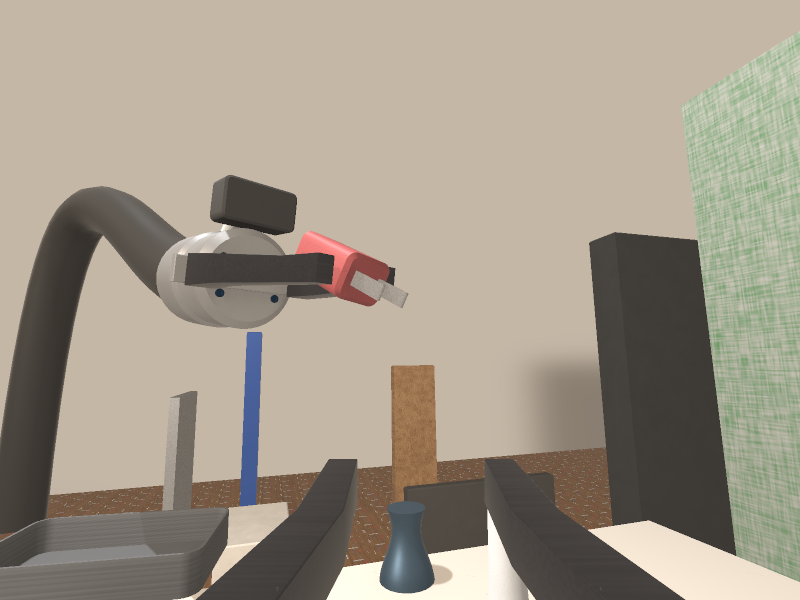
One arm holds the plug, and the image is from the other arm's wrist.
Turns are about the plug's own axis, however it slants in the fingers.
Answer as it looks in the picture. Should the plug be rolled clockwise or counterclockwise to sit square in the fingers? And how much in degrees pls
counterclockwise, 8°
